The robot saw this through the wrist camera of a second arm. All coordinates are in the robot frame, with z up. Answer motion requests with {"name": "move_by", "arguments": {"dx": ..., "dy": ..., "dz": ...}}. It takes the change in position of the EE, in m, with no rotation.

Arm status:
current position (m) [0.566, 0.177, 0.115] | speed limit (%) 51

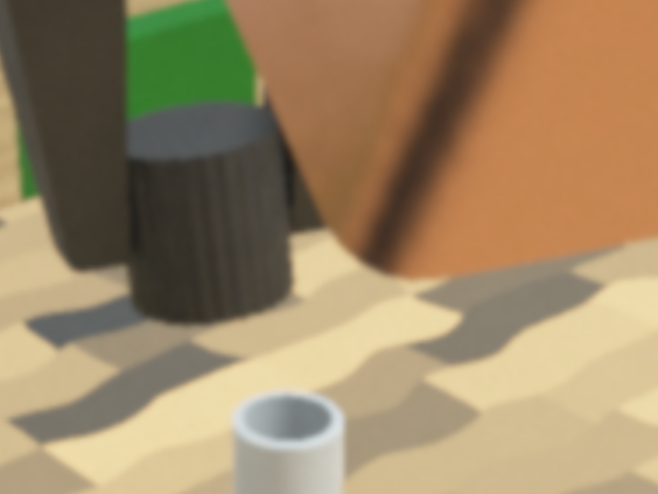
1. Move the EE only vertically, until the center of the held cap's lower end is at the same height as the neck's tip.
{"name": "move_by", "arguments": {"dx": 0.000, "dy": 0.000, "dz": -0.013}}
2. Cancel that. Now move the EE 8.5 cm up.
{"name": "move_by", "arguments": {"dx": 0.000, "dy": 0.000, "dz": 0.085}}
